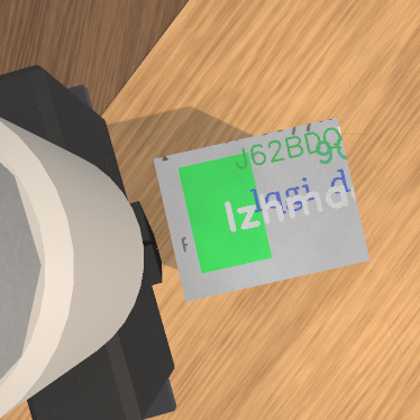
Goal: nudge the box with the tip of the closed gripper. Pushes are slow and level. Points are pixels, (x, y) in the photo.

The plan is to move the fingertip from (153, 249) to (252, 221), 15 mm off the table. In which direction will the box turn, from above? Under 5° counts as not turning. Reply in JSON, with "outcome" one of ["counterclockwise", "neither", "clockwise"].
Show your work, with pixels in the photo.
In the photo, it goes mostly right.
The center of mass is at (259, 216).
The push's line passes through the center of mass.
Pushing right, through the center of mass, slides it with almost no turn.
Answer: {"outcome": "neither"}
